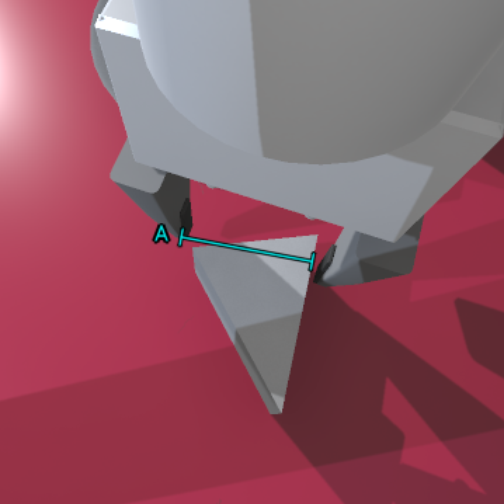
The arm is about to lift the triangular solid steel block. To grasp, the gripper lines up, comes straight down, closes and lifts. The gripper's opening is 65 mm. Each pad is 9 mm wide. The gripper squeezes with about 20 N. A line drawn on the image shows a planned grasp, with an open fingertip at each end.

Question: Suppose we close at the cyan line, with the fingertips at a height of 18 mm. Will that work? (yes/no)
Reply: no
